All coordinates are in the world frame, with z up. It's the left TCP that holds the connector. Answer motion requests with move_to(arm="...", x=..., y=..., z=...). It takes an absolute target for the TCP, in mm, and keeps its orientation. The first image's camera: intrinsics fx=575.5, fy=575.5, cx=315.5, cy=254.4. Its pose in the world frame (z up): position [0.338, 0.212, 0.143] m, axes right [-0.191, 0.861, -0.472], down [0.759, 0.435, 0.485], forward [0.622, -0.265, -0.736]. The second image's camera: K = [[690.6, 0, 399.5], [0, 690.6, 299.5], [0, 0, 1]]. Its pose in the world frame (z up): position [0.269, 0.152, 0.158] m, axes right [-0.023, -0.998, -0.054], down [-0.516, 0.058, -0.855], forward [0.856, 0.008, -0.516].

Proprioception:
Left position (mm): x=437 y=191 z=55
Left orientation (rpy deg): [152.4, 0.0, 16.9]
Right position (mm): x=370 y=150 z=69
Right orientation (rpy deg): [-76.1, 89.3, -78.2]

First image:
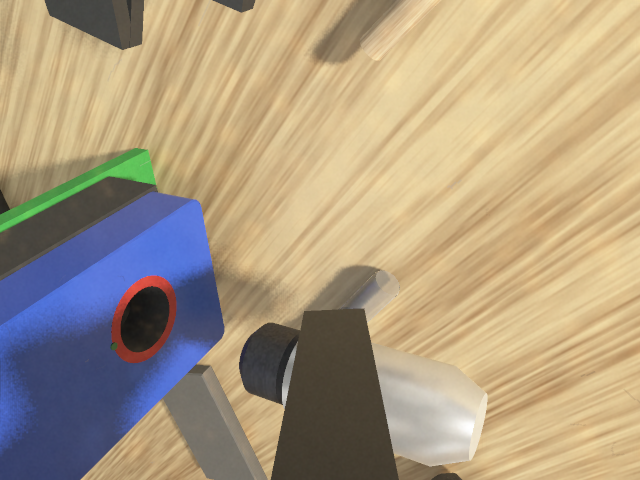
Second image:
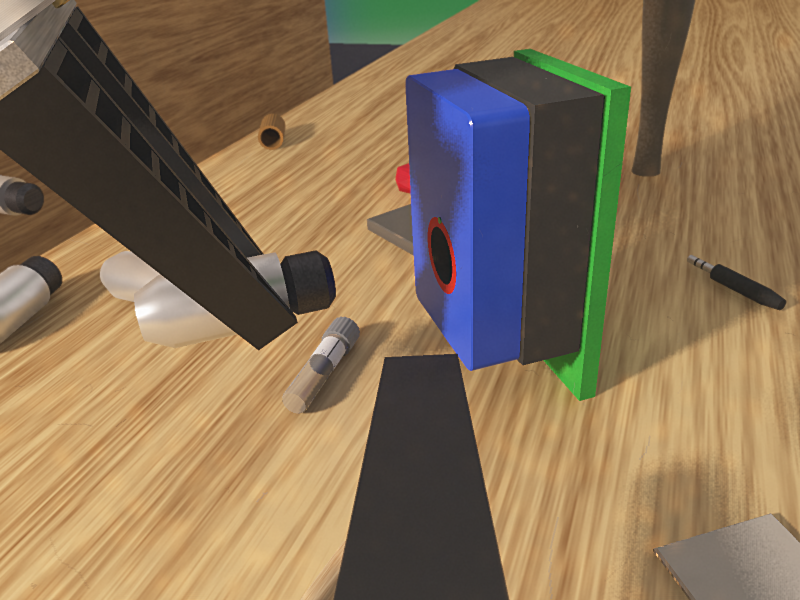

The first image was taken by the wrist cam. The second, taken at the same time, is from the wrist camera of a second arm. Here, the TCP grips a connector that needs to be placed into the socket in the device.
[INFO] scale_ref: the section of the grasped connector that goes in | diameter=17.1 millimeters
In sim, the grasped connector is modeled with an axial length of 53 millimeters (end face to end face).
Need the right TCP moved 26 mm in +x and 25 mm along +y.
move_to(arm="right", x=396, y=175, z=69)
